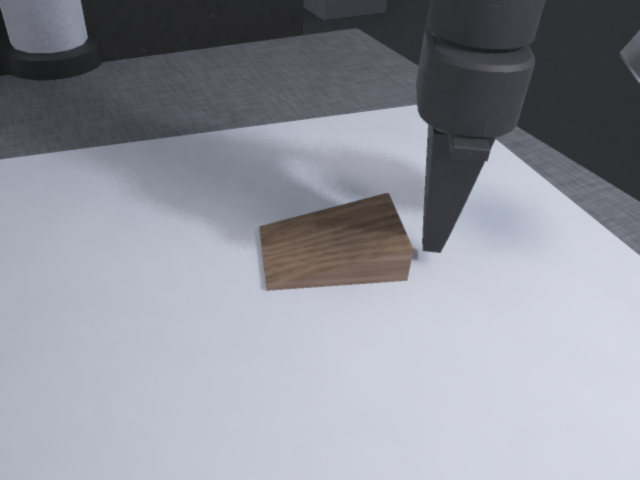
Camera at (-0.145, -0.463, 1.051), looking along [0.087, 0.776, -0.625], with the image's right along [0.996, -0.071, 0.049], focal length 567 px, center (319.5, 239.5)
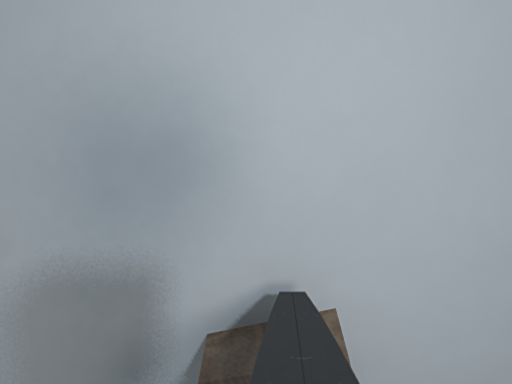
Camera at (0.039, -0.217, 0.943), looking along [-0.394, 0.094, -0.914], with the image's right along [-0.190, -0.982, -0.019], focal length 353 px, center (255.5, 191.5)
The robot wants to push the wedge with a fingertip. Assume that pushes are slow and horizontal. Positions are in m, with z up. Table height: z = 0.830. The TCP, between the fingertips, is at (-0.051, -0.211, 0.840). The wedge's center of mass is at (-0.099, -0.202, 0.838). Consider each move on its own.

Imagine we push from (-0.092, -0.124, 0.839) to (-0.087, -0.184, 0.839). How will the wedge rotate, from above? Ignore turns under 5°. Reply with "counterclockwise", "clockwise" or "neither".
clockwise

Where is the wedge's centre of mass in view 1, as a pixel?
(348, 242)

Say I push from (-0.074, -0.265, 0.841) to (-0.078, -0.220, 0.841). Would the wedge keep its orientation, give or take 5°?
No.

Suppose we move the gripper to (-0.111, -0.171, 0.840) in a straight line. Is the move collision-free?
No.

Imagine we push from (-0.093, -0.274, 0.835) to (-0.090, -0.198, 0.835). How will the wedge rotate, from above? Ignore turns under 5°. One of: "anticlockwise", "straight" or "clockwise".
anticlockwise
